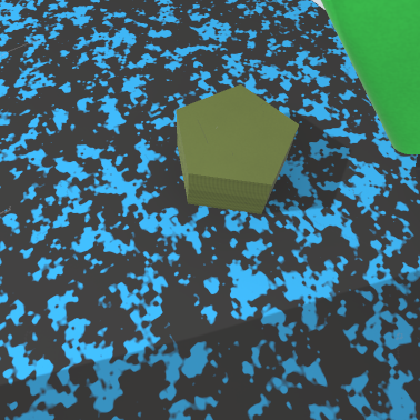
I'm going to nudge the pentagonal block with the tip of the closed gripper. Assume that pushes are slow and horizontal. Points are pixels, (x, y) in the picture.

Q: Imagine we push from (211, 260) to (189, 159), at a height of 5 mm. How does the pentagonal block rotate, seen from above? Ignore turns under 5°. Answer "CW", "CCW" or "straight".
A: CW
